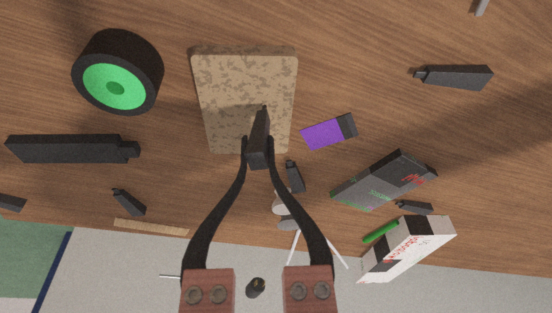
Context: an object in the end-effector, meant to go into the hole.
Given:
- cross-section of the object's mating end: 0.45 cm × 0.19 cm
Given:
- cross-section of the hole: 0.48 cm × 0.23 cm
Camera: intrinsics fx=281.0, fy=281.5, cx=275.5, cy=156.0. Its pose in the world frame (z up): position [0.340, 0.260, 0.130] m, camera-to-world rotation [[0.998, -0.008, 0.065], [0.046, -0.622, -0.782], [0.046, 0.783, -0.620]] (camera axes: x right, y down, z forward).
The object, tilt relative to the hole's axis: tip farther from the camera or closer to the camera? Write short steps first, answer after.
If it were straight, the object would be seen about 42° from end-on
It's seen about 37° from end-on
Its back end leans 42 - 37 = 5° closer to the camera, so its tip points farther from the camera
=> Farther
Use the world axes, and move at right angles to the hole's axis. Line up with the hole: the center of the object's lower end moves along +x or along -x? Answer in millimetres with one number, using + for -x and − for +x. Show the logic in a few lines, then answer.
Move right ≈ 0.0 mm, along [1.00, 0.04, 0.00]
Move farther from the camera ≈ 0.0 mm, along [0.04, -1.00, 0.00]
x: 0.0 × 1.0 + 0.0 × 0.04 = 0.0 mm
=> 0.0
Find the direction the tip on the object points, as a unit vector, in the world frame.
[0.12, -0.09, -0.99]
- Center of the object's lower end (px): [264, 108]
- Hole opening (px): [264, 108]
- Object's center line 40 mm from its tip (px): [256, 160]
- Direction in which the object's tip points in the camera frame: [0.07, -0.72, 0.69]
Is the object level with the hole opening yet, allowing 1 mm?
Yes
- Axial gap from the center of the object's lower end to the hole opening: 0.7 mm
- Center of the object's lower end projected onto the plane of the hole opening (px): [264, 108]
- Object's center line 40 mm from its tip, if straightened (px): [266, 165]
